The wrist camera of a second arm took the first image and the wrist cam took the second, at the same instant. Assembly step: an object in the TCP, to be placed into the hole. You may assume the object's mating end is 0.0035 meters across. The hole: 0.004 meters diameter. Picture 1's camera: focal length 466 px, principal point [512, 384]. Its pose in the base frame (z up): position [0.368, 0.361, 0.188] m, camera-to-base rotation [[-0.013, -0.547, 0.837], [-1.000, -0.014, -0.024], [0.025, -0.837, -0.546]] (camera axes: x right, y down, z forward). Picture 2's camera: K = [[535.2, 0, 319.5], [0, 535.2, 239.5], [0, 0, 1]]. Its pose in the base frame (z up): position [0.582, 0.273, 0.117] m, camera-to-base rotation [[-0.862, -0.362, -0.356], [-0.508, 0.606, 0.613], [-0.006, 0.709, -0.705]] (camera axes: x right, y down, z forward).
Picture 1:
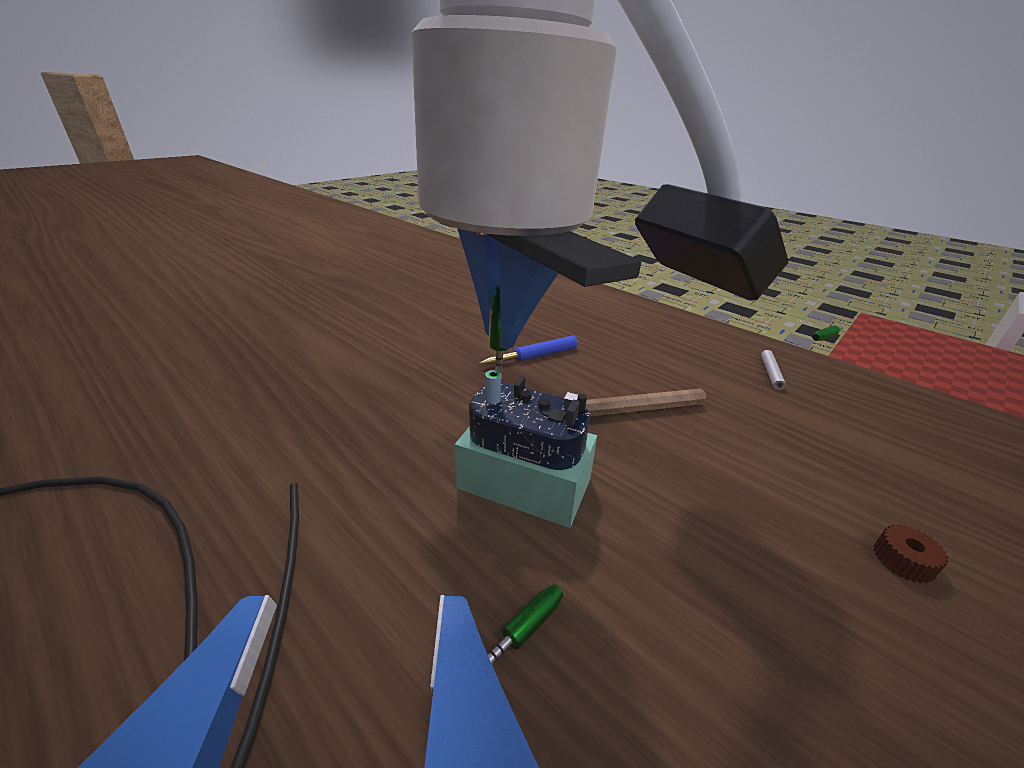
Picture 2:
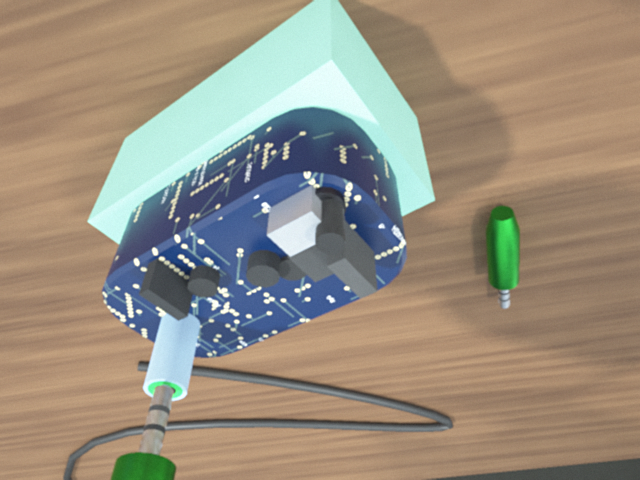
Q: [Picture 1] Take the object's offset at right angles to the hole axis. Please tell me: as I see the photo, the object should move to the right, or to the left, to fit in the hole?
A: To the left
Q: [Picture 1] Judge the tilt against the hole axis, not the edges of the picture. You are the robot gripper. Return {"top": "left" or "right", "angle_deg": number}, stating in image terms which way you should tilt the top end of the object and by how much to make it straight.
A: {"top": "left", "angle_deg": 2.2}
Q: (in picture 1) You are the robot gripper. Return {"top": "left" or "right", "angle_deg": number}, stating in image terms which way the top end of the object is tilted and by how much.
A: {"top": "right", "angle_deg": 2.2}
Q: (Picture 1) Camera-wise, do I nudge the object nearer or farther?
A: nearer
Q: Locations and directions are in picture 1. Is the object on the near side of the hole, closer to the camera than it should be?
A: No
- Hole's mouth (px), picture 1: [493, 374]
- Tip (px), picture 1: [498, 371]
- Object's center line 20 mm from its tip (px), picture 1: [500, 335]
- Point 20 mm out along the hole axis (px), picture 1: [493, 337]
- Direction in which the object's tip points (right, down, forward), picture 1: [-0.06, 0.84, 0.53]
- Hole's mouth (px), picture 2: [165, 390]
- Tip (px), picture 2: [164, 388]
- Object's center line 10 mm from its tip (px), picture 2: [151, 442]
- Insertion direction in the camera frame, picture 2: [0.01, -0.71, 0.71]
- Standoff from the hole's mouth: 1 mm
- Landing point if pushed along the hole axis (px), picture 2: [166, 383]
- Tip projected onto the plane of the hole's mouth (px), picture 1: [498, 373]
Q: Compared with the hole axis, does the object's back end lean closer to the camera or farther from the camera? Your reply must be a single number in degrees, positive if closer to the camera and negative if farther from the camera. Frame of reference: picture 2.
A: 2.4
